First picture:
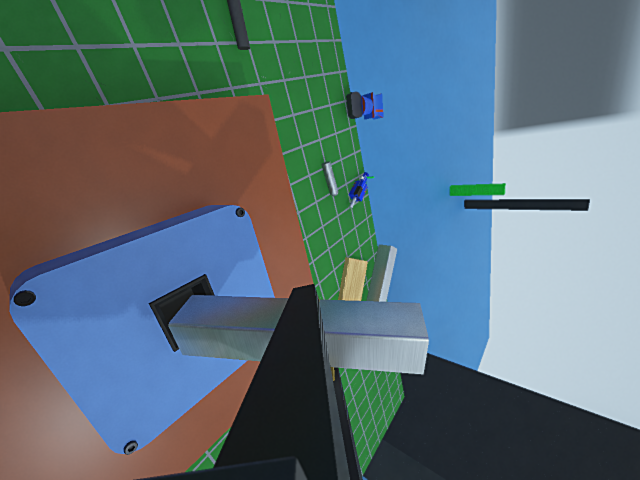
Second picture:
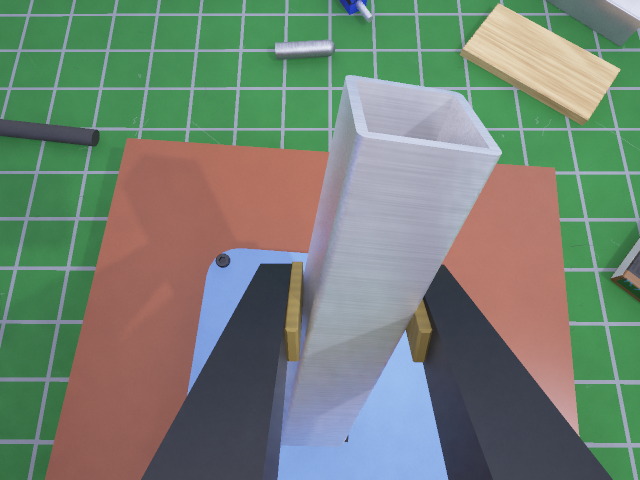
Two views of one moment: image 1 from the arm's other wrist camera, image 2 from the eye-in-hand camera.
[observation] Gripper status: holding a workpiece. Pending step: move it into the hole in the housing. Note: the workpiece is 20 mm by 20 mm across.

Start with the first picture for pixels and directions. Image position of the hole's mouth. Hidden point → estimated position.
x=190, y=312
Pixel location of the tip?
x=188, y=324
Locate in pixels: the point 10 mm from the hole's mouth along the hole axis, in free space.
x=200, y=318
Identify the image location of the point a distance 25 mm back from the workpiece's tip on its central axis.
x=238, y=327
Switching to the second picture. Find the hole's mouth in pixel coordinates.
x=309, y=393
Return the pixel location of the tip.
x=310, y=413
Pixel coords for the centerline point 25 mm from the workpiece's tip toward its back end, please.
x=324, y=374
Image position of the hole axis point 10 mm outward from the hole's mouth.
x=308, y=396
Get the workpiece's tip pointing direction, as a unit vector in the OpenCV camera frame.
[-0.17, 0.72, 0.67]
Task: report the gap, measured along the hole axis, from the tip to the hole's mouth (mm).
7.3
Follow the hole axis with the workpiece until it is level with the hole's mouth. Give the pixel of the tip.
x=311, y=410
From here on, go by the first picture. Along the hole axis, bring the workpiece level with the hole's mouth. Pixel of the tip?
x=181, y=319
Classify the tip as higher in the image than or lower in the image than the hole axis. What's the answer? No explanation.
Lower
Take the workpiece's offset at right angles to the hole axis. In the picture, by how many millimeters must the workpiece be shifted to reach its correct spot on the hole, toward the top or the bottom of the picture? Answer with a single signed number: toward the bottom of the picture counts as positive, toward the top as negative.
-2.4 mm
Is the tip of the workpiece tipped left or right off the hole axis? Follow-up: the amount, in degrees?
32 deg left
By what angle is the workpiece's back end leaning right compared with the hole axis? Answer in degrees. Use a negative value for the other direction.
32
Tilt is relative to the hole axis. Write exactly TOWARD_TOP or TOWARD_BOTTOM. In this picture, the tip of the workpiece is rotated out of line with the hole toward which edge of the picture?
TOWARD_BOTTOM
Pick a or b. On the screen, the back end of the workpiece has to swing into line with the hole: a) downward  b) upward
a
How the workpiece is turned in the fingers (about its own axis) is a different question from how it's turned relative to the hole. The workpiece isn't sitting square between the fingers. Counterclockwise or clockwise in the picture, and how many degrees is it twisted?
Counterclockwise, 3°
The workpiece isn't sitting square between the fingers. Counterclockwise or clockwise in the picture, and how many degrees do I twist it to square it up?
Clockwise, 3°
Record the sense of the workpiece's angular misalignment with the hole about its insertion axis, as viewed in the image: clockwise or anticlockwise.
anticlockwise
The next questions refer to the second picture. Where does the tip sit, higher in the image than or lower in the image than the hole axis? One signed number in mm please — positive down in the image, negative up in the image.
5.1
